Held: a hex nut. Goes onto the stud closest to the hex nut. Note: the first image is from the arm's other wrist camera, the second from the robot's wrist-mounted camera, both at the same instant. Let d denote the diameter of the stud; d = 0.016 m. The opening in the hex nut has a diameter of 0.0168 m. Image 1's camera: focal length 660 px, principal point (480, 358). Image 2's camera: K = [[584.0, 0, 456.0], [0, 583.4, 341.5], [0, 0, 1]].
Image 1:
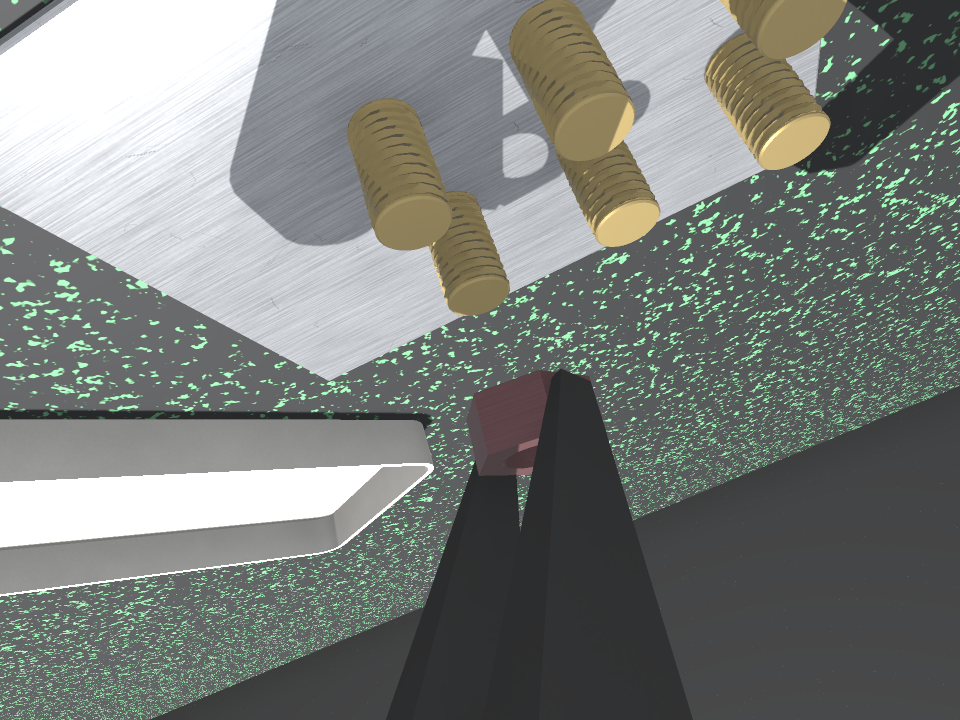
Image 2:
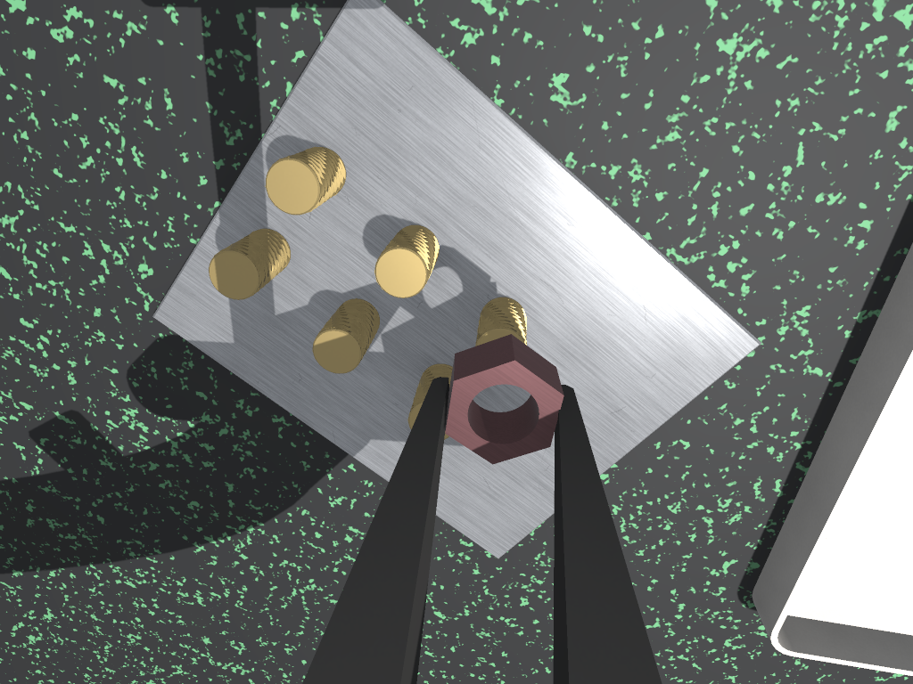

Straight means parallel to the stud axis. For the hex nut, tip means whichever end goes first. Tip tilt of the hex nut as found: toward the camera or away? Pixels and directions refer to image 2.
As found, the tip is tilted 2° toward the camera.
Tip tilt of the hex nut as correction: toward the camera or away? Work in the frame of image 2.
As correction, the tip should be tilted 2° away from the camera.
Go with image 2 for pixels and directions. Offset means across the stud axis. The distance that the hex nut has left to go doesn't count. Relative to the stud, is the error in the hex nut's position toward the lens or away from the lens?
Toward the lens
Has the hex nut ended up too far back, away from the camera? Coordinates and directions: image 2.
No
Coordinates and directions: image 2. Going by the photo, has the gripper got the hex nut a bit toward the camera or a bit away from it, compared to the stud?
A bit toward the camera, 3.6 mm.
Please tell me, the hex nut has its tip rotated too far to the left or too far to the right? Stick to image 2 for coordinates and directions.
Too far to the left.
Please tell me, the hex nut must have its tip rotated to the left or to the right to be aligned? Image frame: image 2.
To the right.
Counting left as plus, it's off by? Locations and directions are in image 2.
-0.6 mm
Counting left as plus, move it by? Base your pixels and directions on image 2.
0.6 mm
